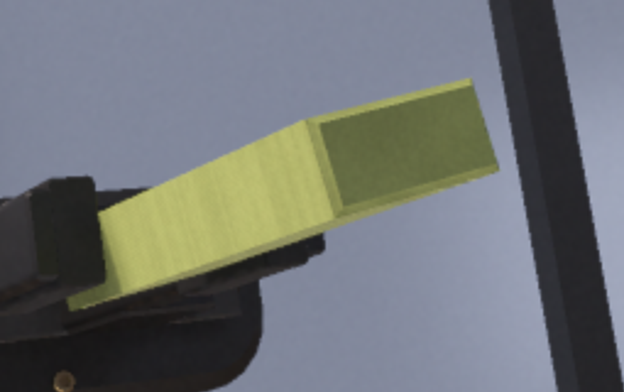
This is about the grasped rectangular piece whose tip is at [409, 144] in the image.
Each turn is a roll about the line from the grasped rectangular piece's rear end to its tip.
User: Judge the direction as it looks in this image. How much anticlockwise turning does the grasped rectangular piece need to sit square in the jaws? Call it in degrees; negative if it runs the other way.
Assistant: -10
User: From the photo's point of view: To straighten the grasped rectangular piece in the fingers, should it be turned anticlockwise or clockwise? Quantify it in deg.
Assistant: 10° clockwise
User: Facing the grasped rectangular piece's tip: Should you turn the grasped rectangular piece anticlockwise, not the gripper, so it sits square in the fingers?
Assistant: No
